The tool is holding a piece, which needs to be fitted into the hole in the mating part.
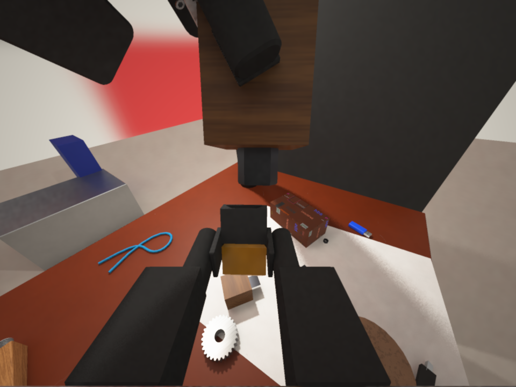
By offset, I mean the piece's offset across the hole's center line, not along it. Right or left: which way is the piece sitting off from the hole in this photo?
right

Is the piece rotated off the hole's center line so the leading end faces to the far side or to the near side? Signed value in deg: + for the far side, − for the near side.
0

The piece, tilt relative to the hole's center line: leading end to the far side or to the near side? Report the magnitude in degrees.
0°
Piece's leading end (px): [257, 184]
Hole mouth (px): [244, 206]
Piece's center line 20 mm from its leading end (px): [257, 141]
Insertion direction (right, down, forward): [-0.01, 0.98, 0.21]
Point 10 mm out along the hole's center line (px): [244, 186]
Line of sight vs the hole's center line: 73°
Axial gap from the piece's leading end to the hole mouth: 11 mm
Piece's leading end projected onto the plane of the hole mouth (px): [257, 206]
